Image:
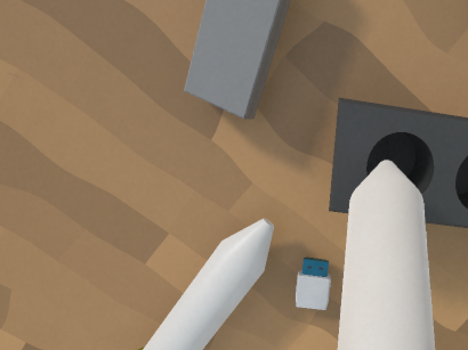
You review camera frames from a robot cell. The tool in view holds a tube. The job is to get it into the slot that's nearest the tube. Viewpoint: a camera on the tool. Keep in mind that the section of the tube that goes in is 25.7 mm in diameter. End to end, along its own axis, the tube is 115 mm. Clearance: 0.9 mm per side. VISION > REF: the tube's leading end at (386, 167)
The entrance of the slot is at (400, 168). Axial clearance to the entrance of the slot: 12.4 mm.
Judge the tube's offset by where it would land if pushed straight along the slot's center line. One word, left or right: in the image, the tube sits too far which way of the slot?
left
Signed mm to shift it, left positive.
-6.7 mm
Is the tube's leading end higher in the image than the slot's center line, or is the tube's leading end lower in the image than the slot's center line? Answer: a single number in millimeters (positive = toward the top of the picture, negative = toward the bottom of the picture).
1.8
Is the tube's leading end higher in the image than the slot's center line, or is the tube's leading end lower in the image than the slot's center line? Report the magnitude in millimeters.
Higher, 1.8 mm
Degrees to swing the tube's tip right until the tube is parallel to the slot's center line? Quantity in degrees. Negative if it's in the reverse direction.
-4.3
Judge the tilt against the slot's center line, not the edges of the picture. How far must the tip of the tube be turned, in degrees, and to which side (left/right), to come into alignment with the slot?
4.3 degrees, left
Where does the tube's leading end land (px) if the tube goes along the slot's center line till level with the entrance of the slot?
(383, 164)
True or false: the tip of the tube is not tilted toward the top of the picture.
False
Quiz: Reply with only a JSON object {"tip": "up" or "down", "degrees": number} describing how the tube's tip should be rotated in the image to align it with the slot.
{"tip": "down", "degrees": 28.2}
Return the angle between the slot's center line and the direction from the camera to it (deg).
9.2 degrees
